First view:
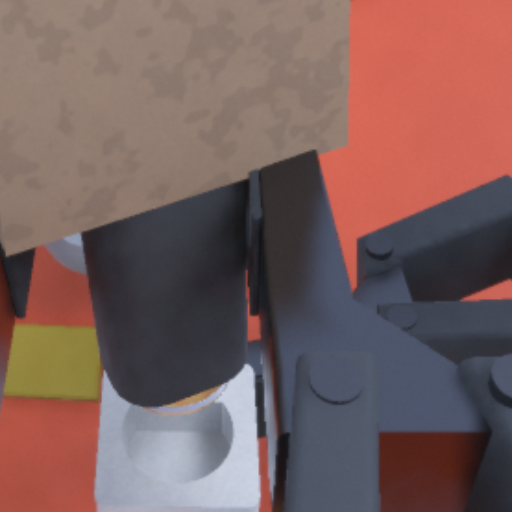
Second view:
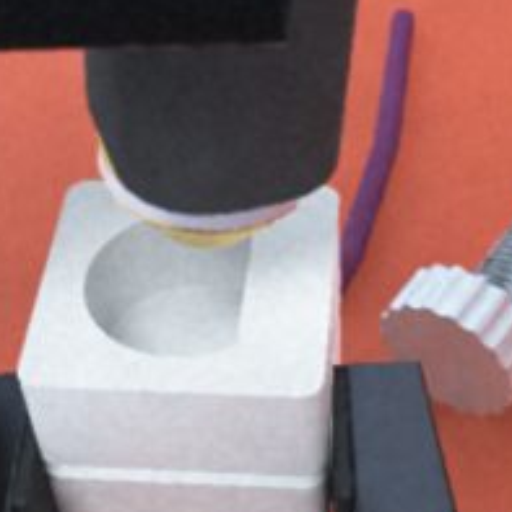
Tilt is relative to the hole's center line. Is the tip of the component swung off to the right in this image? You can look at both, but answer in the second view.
No.

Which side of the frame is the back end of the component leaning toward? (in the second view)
Right

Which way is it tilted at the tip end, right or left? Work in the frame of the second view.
left

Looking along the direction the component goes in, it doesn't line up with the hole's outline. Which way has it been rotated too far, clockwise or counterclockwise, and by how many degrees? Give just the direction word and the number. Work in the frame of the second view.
counterclockwise 24

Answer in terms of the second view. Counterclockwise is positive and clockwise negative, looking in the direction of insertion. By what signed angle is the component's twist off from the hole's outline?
+24°

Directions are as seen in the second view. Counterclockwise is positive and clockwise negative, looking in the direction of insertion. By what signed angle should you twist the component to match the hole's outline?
-24°

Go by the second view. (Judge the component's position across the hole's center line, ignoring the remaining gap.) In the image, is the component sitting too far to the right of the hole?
Yes
